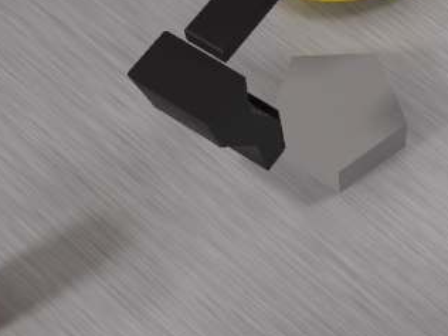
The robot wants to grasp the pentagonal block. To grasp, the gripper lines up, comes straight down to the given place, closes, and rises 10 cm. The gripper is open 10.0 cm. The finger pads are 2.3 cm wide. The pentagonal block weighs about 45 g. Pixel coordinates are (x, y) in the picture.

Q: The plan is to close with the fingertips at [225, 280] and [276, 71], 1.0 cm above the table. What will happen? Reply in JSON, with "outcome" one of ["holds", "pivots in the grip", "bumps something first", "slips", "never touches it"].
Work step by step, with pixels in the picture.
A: Way in: a finger hits the pentagonal block at [291, 59].
Answer: {"outcome": "bumps something first"}
